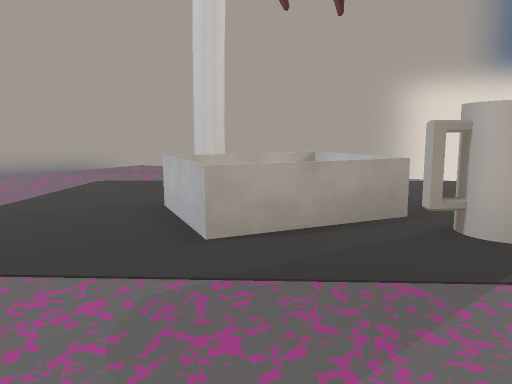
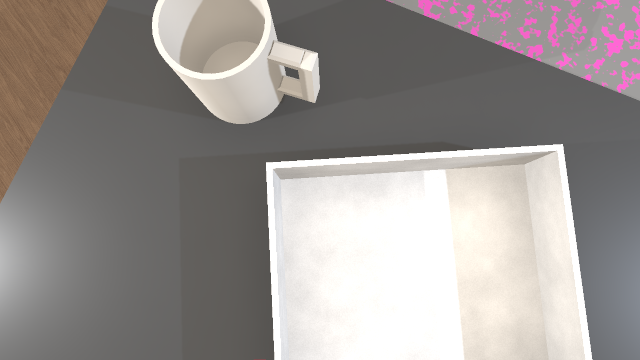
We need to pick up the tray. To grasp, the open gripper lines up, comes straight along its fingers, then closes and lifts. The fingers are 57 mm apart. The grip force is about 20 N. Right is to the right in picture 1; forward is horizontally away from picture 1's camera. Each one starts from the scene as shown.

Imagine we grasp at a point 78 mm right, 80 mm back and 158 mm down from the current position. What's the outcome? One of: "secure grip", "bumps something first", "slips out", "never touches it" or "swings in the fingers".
bumps something first

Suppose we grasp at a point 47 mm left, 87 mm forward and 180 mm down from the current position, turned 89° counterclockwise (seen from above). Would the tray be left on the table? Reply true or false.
true

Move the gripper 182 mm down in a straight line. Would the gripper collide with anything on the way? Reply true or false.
true

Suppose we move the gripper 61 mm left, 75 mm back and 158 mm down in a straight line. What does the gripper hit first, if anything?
Nothing

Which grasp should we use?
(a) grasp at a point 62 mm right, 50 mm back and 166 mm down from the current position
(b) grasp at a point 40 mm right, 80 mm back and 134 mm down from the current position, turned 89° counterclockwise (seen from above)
(a)

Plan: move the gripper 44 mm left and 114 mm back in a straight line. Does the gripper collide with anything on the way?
No

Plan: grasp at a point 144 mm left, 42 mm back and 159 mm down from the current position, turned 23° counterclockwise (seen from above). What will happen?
It's held firmly, and lifts cleanly.

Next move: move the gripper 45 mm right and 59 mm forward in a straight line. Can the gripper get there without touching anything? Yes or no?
Yes

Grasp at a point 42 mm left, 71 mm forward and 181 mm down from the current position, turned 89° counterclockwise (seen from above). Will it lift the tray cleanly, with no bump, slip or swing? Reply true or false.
true

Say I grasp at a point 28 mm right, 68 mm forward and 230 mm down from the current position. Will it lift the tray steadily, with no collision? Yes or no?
No

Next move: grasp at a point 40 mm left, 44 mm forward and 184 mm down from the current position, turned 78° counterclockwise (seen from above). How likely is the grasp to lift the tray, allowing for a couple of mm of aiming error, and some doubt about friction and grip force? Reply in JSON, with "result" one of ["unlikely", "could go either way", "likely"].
{"result": "likely"}

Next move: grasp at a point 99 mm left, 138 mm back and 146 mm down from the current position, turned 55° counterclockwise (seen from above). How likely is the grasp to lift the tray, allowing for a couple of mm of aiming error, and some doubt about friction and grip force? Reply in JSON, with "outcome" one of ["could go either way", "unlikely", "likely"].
{"outcome": "could go either way"}
